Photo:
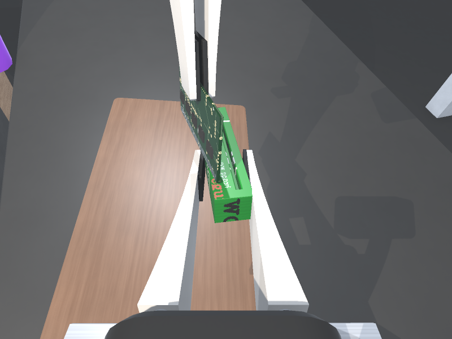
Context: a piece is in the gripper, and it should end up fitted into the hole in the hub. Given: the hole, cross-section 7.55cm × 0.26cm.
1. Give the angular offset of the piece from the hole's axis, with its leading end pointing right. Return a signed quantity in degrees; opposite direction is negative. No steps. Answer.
-2
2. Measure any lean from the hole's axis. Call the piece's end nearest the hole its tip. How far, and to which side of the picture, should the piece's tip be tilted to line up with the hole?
2° to the right
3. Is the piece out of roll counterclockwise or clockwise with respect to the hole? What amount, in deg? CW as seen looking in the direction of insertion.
10 degrees counterclockwise
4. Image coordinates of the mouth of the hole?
(226, 143)
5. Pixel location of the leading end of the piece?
(197, 140)
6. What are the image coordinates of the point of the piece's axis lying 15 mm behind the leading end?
(197, 117)
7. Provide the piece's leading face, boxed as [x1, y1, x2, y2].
[181, 110, 218, 181]
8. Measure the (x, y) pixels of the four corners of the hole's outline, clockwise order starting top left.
(215, 112), (219, 112), (241, 187), (236, 188)
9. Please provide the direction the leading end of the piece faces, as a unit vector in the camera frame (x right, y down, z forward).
[-0.06, 0.78, 0.63]
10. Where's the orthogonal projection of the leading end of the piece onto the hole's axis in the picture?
(226, 140)
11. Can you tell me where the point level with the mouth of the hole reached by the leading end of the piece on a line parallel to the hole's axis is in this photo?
(197, 143)
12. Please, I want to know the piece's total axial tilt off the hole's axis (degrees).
2
